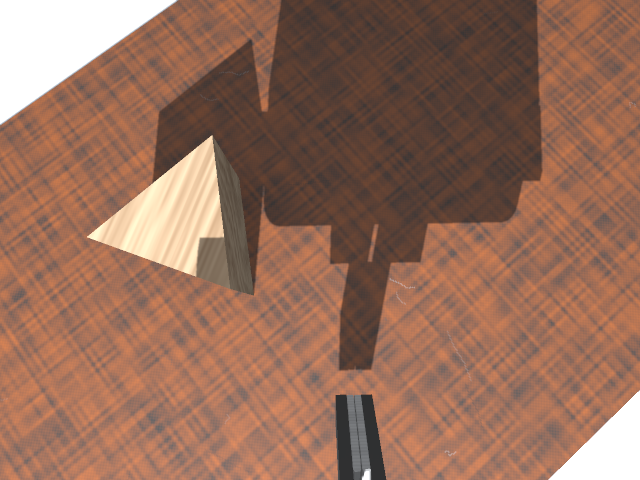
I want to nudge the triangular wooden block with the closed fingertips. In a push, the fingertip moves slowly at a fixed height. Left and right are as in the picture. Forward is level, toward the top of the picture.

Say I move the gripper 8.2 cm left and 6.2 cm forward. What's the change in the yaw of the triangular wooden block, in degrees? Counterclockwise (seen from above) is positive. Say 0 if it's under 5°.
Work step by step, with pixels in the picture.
The push goes from (353, 409) to (140, 241).
In the picture, it goes mostly left.
The center of mass is at (197, 232). Projected to the push's height, it's at (201, 234).
The push's line passes below the center of mass.
Pushing left, below the center of mass, turns it clockwise.
Answer: -10
